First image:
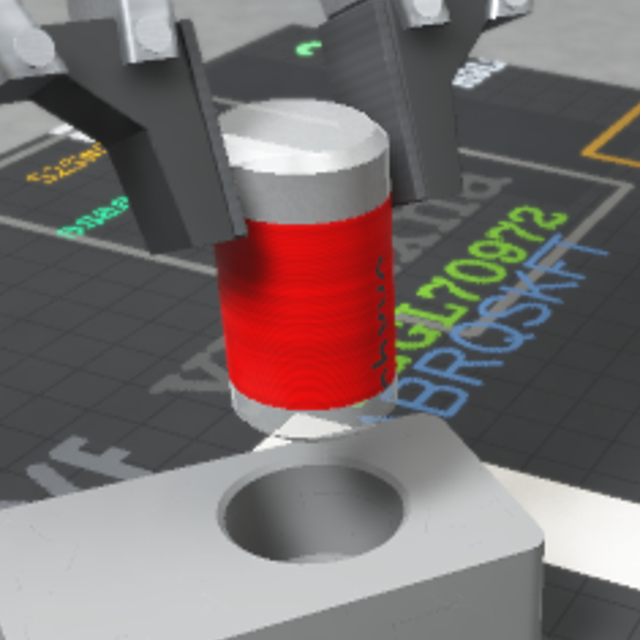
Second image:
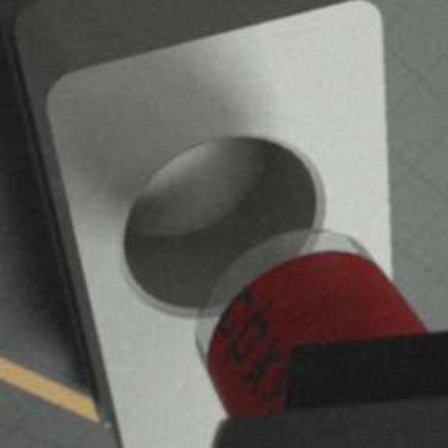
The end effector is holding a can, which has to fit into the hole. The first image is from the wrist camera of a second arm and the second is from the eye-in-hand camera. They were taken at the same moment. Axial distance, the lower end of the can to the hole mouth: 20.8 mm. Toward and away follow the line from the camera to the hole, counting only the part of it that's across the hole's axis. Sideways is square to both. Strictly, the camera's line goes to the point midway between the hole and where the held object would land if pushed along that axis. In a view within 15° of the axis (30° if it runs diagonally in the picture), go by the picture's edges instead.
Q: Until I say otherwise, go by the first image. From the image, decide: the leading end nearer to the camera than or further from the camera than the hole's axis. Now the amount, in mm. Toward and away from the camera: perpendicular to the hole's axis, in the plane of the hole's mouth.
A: Nearer, 0.9 mm
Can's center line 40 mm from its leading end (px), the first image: (298, 171)
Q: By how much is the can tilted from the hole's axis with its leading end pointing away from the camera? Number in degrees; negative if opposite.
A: 0
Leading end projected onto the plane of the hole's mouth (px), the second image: (233, 220)
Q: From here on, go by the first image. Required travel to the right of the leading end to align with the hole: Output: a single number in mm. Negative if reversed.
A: -1.7
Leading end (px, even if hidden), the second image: (284, 303)
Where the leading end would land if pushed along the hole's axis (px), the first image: (324, 509)
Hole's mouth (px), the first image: (314, 507)
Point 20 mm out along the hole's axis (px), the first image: (306, 408)
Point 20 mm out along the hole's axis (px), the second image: (273, 309)
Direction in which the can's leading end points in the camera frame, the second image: [-0.41, -0.45, 0.79]
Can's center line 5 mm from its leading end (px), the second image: (298, 325)
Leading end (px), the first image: (316, 406)
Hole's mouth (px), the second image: (225, 229)
